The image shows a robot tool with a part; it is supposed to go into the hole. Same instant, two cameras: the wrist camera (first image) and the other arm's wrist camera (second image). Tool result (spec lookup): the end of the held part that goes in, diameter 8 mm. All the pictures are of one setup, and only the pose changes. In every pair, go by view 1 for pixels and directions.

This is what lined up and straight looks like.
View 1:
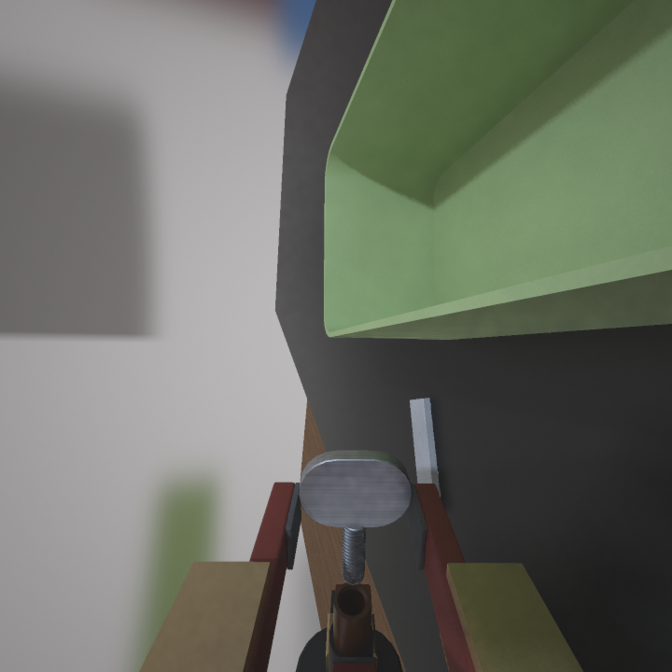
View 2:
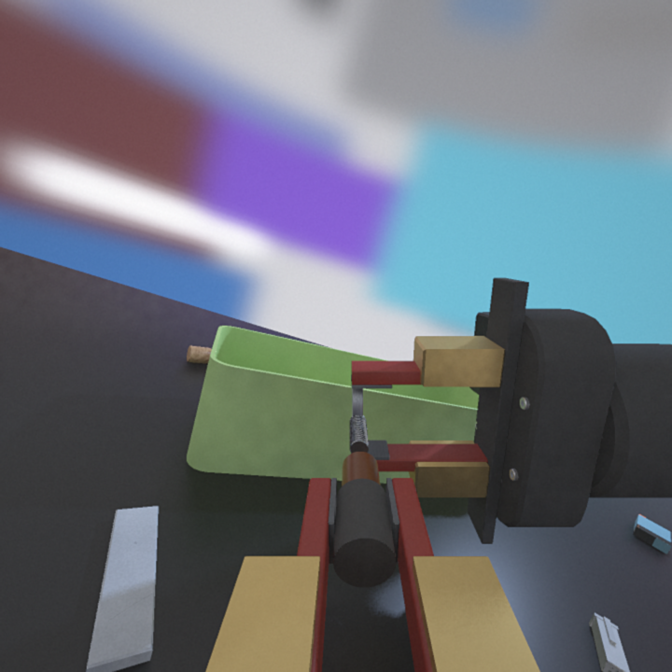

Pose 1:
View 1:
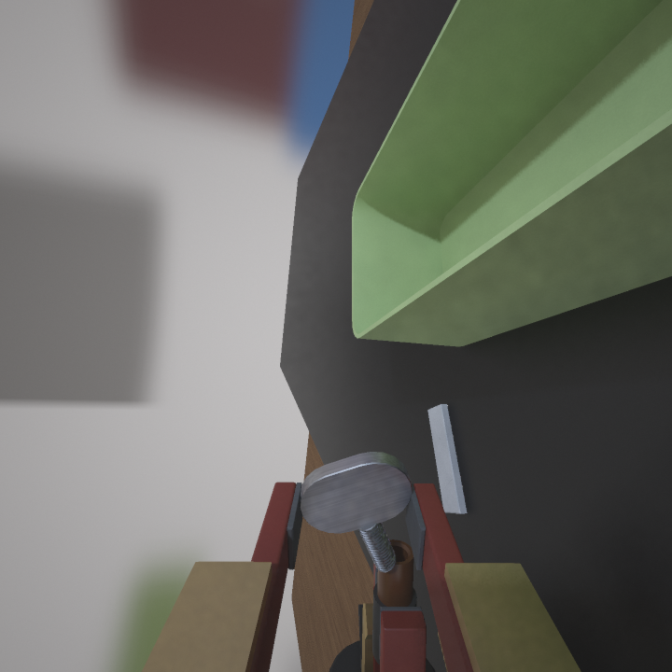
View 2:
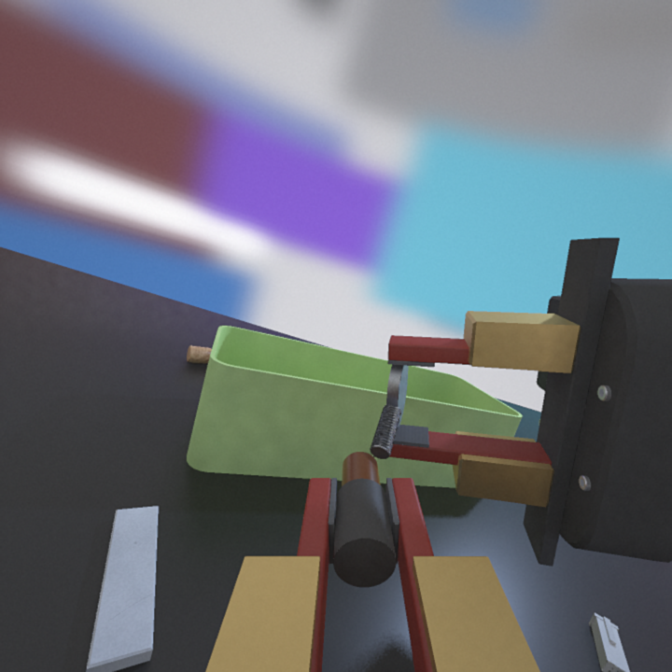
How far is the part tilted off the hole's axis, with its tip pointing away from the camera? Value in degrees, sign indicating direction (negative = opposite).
22

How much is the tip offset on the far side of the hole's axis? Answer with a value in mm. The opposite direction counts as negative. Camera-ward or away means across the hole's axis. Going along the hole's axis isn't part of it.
-8

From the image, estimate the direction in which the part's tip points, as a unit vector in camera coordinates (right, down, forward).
[0.32, 0.87, 0.36]

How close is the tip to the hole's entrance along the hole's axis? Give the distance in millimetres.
2 mm

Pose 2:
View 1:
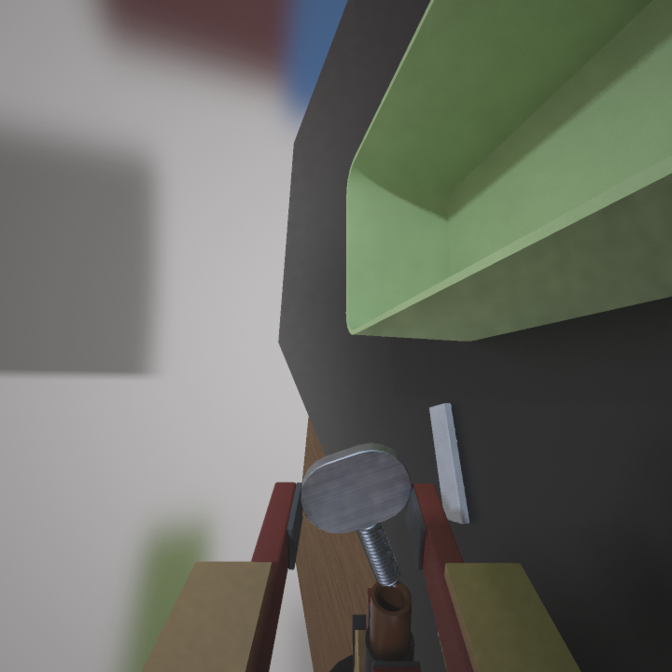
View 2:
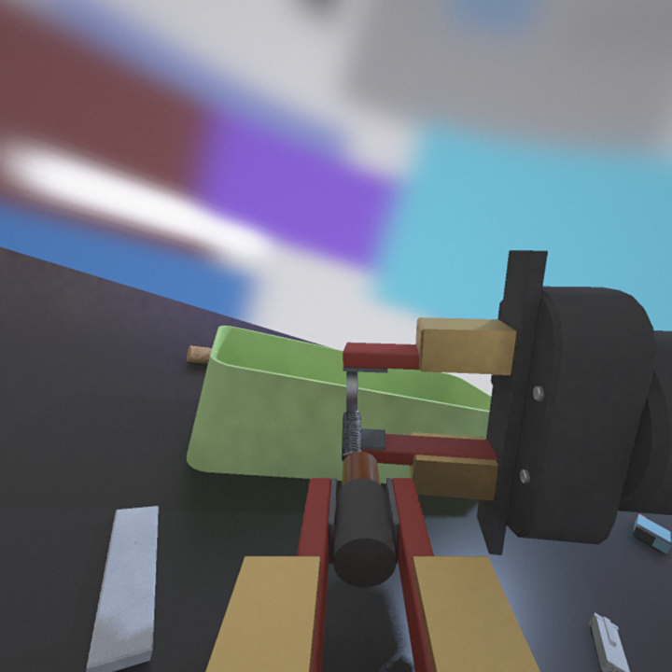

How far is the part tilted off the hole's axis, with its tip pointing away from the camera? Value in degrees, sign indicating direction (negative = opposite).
4

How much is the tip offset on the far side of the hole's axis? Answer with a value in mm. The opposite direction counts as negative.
3

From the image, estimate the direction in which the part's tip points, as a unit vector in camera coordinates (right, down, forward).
[0.34, 0.93, 0.14]

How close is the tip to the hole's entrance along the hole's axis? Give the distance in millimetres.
4 mm

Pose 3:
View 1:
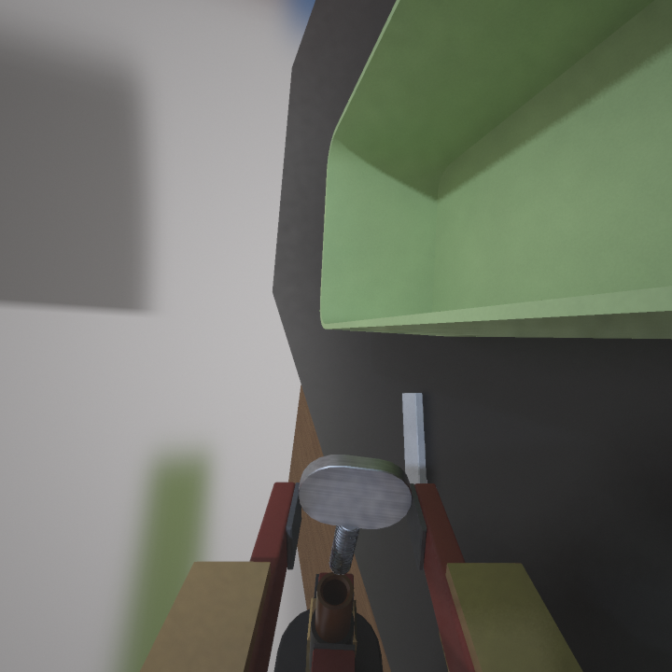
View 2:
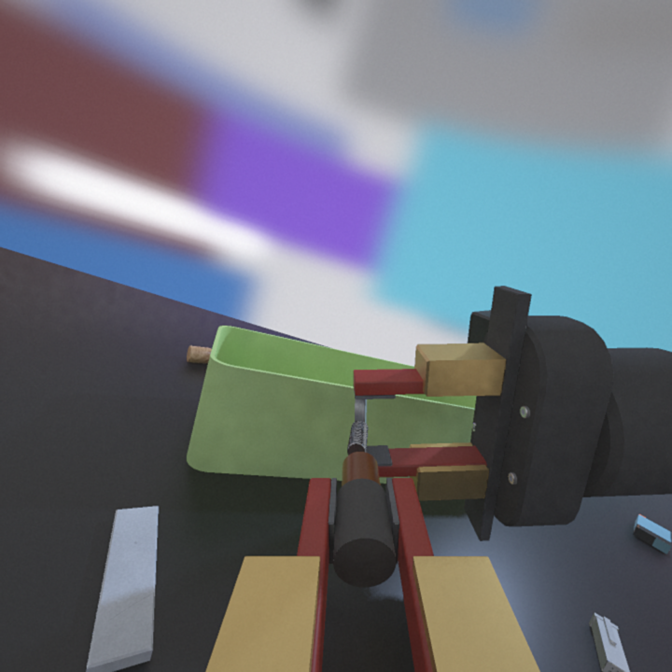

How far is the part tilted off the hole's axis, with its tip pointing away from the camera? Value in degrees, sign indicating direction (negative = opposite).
5

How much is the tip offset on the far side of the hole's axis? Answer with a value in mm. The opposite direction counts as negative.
1

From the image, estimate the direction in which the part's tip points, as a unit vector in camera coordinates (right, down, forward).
[-0.15, 0.92, 0.37]

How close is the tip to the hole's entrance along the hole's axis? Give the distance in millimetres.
11 mm
